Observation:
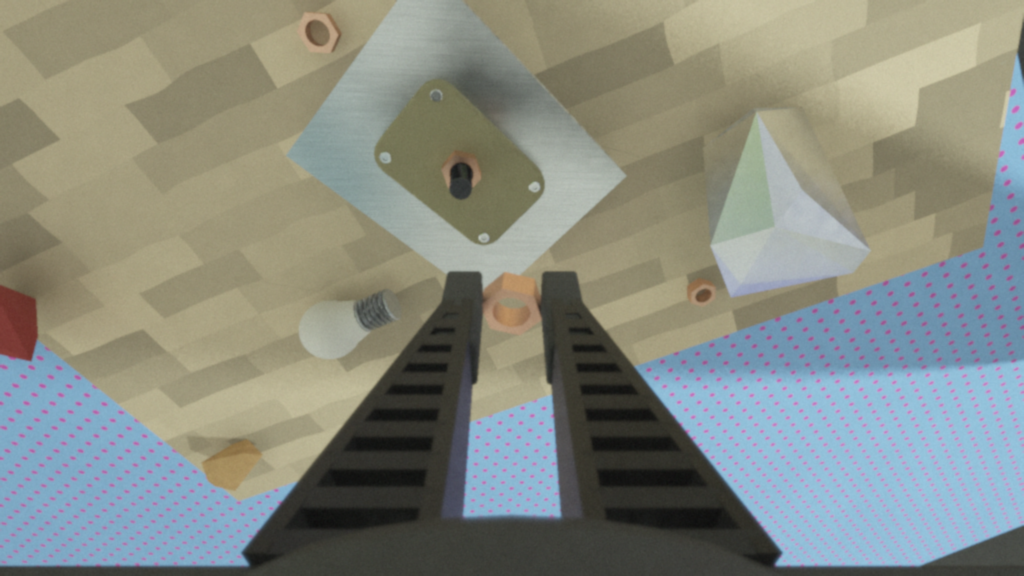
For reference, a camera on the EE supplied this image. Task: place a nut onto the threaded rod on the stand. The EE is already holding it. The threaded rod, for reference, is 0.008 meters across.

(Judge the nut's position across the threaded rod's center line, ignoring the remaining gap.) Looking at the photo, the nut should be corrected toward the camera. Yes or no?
Yes

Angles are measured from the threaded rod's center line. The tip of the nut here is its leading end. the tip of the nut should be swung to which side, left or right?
left

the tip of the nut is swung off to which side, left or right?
right

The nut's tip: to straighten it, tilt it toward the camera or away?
Away, by 5°.

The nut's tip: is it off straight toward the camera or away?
Toward, by 5°.

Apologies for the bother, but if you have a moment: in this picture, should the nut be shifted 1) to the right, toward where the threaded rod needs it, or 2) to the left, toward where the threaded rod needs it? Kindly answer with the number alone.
2

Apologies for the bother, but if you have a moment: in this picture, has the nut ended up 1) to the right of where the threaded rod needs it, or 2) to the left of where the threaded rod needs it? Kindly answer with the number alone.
1

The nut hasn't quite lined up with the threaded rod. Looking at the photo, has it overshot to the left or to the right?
It has overshot to the right.
